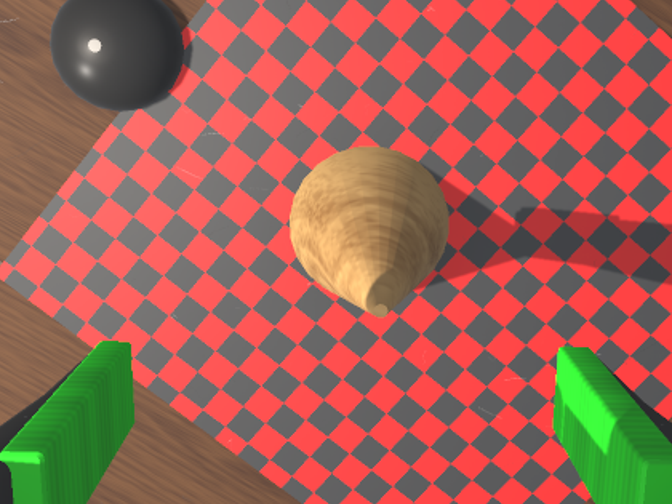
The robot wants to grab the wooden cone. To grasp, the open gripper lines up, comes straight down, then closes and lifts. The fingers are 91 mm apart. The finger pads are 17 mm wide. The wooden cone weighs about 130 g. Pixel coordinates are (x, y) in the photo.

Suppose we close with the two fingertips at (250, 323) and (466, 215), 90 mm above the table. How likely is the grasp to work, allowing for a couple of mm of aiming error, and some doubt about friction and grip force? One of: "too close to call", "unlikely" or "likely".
likely
